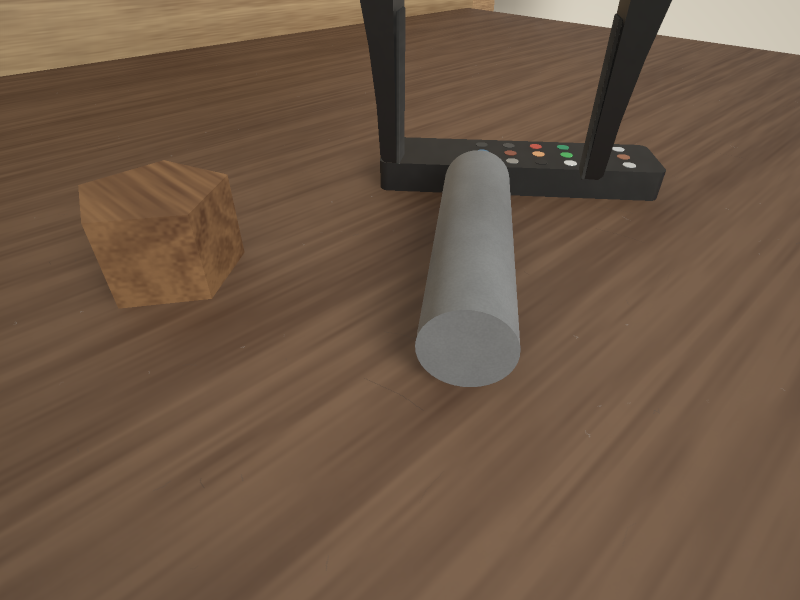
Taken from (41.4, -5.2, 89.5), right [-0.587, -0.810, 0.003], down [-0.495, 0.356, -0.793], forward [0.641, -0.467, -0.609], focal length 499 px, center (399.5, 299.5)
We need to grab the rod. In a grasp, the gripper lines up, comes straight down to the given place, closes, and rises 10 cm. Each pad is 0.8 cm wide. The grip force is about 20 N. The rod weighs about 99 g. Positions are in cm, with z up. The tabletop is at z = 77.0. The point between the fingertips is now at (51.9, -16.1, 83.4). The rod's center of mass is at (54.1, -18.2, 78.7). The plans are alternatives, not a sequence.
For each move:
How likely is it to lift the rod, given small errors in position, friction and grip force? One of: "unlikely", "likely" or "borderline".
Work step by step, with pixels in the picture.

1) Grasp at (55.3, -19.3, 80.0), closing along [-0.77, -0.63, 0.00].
Open fingertips: (413, 192) and (542, 207)
Their height above the table: 3.0 cm
Way in: clear.
The fingers overlap it by 0.3 cm from their tips.
They meet a corner or a slope.
That's too steep for friction to hold.
Answer: unlikely

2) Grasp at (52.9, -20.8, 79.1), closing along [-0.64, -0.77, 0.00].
Open fingertips: (474, 229) and (606, 233)
Their height above the table: 2.1 cm
Way in: a finger hits the rod at (476, 207).
Answer: unlikely

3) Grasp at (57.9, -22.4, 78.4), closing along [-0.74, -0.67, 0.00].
Open fingertips: (430, 186) and (539, 196)
Their height above the table: 1.4 cm
Way in: clear.
The fingers overlap it by 1.9 cm from their tips.
Width at the pads: 3.2 cm
Once gripped, the pads press on it head-on.
Weight: about 99 g
Center of mass: (473, 245), 5.7 cm horizontally from the middle of where it's gripped
The pads can hold that.
Answer: likely
